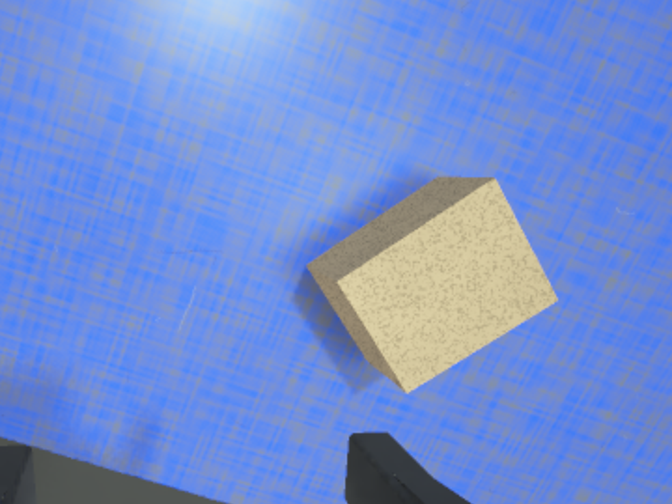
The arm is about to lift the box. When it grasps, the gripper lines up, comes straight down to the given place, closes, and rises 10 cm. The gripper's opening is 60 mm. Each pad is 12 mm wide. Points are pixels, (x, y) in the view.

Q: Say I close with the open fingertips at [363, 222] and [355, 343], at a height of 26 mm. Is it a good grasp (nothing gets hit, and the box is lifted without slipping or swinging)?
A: No
